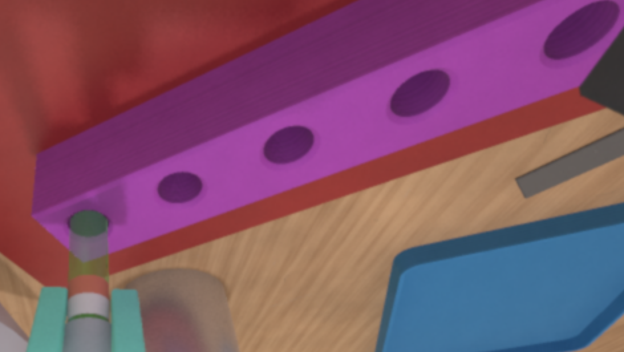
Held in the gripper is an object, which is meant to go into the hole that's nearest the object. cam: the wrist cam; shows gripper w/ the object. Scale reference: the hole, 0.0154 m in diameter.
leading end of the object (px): [88, 220]
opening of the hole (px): [88, 227]
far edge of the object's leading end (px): [88, 231]
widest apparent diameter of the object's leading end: 33 px
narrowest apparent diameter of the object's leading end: 21 px
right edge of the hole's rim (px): [108, 227]
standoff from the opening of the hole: 0.7 mm
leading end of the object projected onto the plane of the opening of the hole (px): [88, 219]
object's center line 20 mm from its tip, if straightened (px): [88, 266]
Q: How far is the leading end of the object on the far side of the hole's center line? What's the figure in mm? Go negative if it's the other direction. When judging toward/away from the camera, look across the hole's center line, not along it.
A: -4.5
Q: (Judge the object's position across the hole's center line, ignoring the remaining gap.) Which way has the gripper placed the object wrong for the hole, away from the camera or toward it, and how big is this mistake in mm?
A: Toward the camera, 4.5 mm.
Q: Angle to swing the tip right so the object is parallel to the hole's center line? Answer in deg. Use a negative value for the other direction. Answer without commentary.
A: 0
